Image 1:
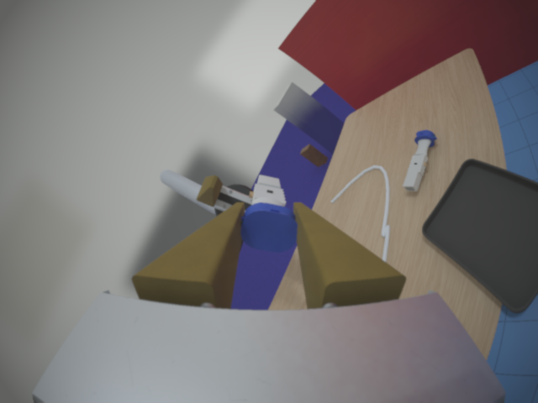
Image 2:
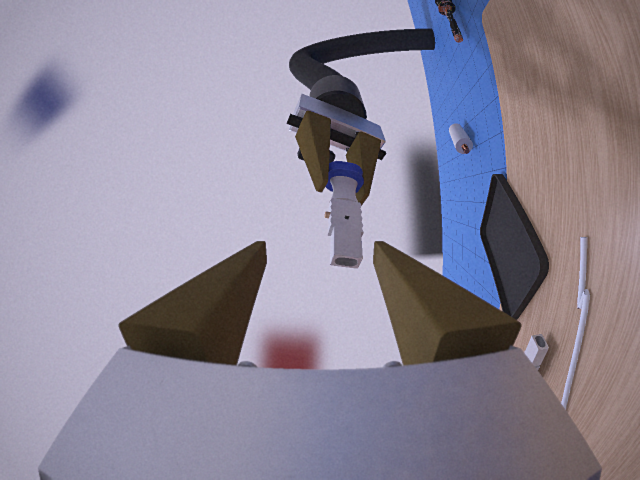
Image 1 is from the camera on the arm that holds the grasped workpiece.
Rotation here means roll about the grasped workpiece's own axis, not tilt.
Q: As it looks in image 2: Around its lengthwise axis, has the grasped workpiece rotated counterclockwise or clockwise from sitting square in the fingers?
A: Counterclockwise
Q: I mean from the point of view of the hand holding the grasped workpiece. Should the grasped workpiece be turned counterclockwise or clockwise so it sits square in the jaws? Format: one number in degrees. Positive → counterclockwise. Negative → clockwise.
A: 13
